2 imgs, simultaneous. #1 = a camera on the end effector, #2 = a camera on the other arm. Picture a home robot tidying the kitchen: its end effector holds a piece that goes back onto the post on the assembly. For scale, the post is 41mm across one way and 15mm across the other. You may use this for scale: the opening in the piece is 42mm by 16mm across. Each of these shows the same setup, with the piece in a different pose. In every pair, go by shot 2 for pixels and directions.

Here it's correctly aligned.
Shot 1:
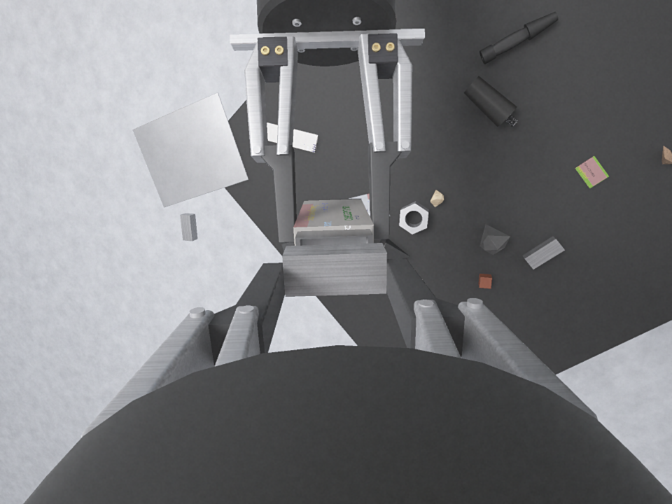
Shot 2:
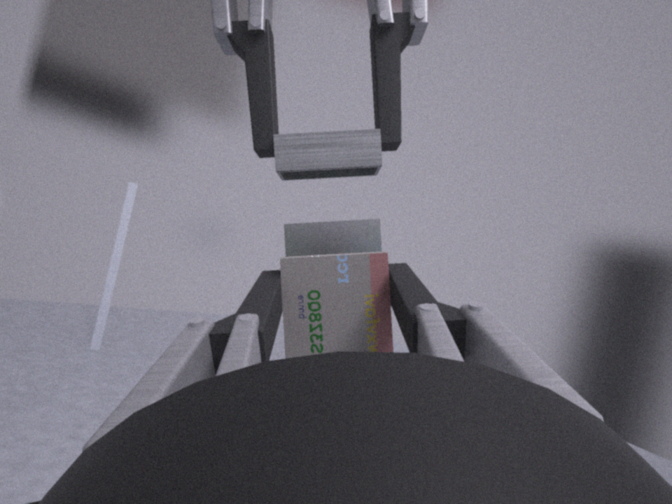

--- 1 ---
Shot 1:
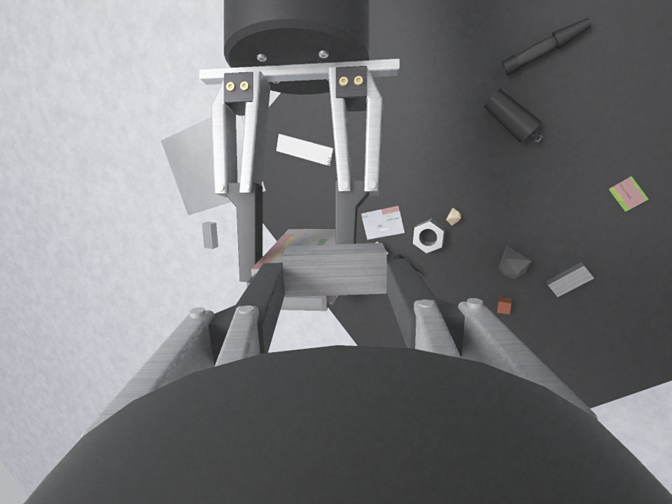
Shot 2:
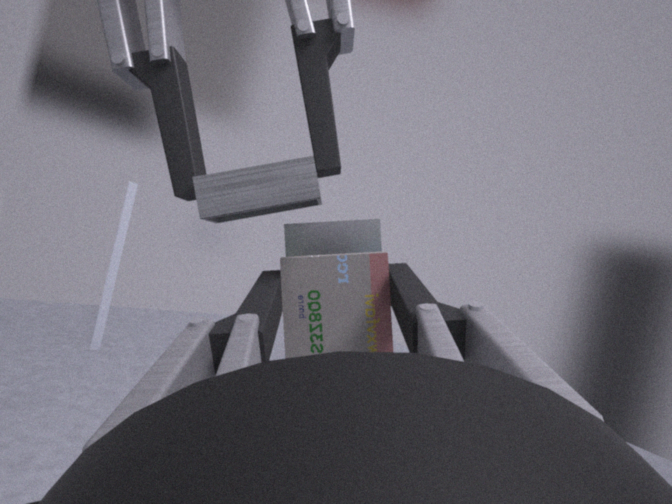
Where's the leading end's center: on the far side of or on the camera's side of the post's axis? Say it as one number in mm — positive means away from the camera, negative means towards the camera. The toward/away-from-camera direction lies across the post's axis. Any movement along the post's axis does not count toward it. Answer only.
-17.6
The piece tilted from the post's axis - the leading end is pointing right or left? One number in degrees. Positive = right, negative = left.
7
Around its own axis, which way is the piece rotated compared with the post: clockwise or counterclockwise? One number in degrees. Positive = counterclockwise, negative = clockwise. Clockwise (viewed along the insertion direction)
0
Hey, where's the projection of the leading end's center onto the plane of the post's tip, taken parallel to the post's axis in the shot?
x=265, y=222
